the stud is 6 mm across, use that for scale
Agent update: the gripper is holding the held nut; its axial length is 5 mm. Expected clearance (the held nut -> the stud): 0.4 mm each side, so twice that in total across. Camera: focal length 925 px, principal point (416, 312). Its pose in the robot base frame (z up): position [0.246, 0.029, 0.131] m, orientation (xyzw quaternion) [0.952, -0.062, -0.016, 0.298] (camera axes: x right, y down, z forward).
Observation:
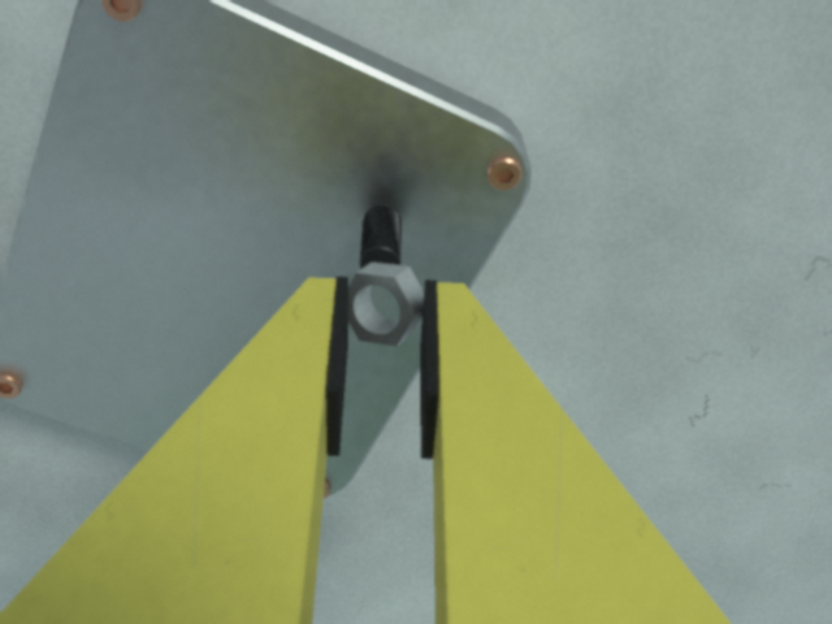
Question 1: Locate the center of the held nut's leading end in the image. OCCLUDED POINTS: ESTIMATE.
(392, 297)

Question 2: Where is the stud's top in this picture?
(380, 265)

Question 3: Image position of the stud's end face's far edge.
(379, 282)

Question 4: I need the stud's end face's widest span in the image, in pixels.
41 px

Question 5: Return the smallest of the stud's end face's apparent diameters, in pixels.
35 px

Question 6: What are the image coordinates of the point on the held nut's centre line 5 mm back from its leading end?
(376, 309)

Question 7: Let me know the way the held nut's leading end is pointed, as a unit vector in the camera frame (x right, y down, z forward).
[0.39, -0.33, 0.86]

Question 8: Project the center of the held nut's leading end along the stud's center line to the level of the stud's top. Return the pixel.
(393, 274)

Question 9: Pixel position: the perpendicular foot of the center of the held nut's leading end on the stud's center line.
(378, 287)

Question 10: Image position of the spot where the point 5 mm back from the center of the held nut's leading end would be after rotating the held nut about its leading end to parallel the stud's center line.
(392, 318)

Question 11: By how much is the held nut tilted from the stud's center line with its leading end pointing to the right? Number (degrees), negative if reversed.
24

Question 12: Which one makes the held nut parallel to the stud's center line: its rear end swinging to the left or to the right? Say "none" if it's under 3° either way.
Right

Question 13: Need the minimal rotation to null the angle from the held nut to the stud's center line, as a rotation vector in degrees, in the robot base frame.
[16, 22, 0]

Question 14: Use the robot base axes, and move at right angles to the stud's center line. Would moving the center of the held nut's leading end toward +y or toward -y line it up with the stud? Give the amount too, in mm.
+y, 1.8 mm

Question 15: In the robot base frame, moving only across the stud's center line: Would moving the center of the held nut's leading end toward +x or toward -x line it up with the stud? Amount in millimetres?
-x, 1.6 mm

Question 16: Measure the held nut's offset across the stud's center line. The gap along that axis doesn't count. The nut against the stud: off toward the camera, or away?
away

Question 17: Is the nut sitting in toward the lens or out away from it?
out

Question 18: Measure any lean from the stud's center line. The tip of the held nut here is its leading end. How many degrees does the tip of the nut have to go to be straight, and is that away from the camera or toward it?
13°, toward the camera

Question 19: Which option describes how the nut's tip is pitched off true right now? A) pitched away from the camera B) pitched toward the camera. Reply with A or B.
A

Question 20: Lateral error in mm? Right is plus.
1.9 mm

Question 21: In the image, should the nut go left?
Yes

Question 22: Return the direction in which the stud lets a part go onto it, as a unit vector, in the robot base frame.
[0.00, 0.00, -1.00]

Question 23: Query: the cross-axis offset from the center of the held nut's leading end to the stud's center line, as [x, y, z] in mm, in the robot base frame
[-1.6, 1.8, 0.0]

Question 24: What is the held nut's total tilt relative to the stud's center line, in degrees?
27°
